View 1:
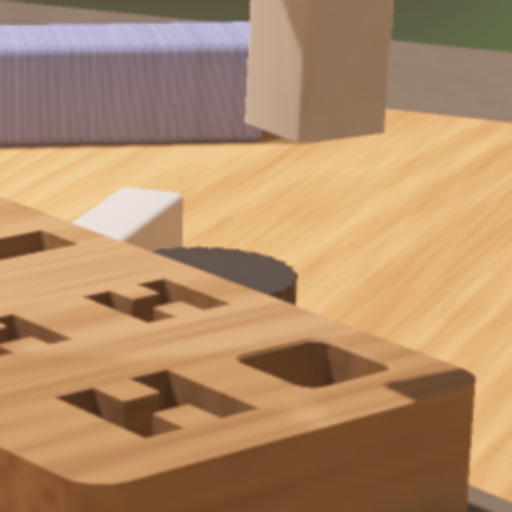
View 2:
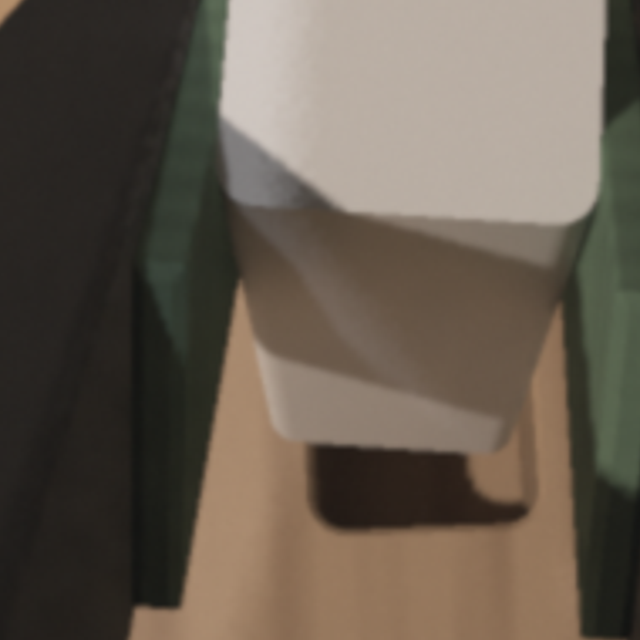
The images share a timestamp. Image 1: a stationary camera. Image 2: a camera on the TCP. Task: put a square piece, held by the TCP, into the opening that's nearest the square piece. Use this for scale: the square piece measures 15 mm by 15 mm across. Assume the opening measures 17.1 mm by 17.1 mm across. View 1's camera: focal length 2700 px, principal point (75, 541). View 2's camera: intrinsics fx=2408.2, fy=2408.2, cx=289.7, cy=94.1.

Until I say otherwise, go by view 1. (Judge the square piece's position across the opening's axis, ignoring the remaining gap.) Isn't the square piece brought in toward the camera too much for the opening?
No
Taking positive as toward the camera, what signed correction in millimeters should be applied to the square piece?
+1.5 mm
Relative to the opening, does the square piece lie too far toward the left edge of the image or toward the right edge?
It lies too far toward the left edge.
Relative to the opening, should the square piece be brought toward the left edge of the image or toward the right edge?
It should be brought toward the right edge.
